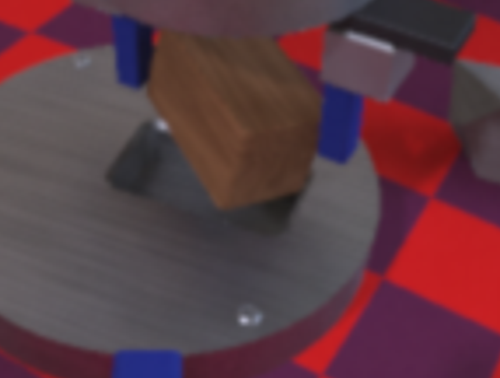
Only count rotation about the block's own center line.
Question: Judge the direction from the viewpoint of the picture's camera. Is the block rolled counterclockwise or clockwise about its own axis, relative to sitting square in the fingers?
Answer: Clockwise
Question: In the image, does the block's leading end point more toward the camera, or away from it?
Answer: Away
